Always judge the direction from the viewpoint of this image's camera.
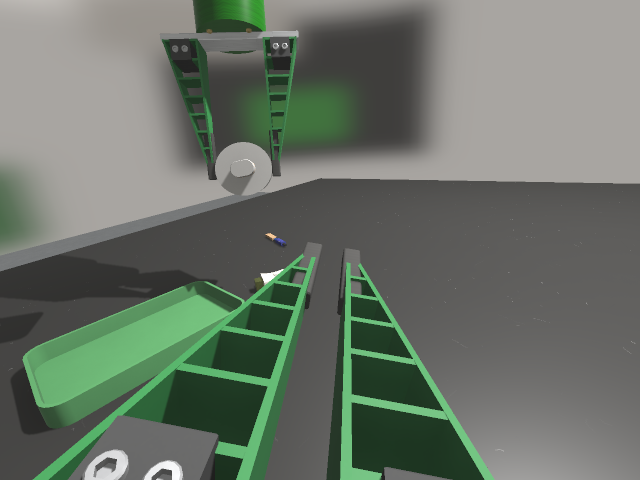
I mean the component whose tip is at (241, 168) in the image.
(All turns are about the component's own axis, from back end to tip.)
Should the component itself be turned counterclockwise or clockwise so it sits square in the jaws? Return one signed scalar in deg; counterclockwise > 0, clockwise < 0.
-8
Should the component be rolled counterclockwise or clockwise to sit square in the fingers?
clockwise
